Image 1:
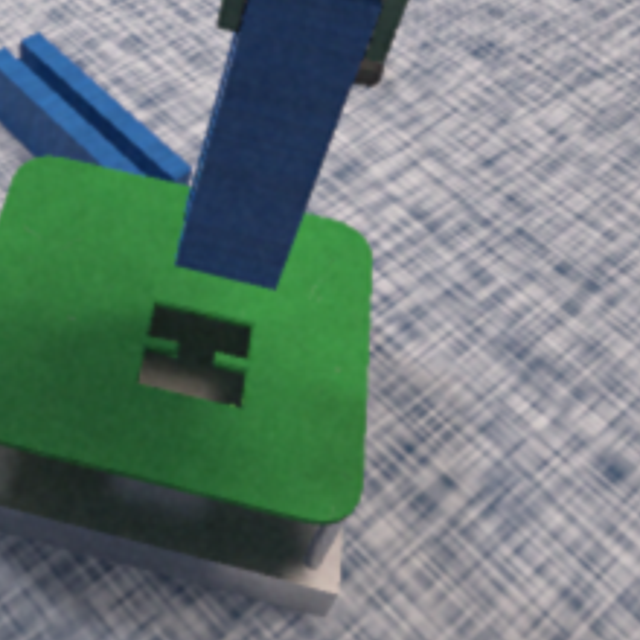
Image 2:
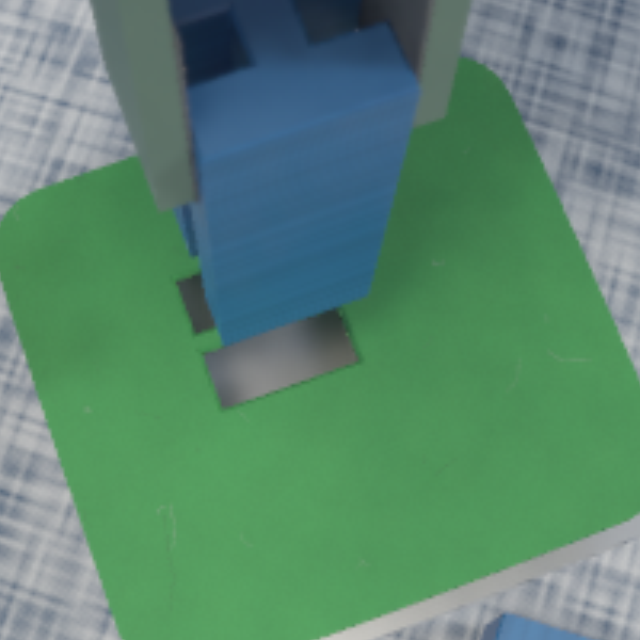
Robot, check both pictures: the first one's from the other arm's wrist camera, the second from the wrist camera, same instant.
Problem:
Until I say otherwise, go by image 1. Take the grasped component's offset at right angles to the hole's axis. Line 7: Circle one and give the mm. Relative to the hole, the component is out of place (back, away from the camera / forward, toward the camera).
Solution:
Back, away from the camera, 2 mm
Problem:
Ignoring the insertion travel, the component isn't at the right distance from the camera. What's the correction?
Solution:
Bring it closer to the camera.
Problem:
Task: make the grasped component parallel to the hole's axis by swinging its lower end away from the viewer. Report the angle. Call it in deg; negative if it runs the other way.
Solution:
3
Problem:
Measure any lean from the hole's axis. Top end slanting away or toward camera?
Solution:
away
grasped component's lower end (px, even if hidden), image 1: [229, 243]
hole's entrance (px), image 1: [197, 351]
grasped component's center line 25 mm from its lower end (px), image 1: [252, 173]
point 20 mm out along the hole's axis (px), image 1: [210, 308]
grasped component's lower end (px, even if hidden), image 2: [269, 253]
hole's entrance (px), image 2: [266, 318]
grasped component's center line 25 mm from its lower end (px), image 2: [270, 205]
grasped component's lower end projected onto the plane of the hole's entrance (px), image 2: [270, 329]
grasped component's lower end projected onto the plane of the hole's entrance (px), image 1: [198, 345]
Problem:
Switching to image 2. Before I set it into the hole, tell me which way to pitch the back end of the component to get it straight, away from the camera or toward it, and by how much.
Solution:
Away from the camera by 3°
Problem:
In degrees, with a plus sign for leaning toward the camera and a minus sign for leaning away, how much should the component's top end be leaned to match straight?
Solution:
-3°
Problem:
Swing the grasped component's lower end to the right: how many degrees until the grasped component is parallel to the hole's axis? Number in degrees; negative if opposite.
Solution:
0
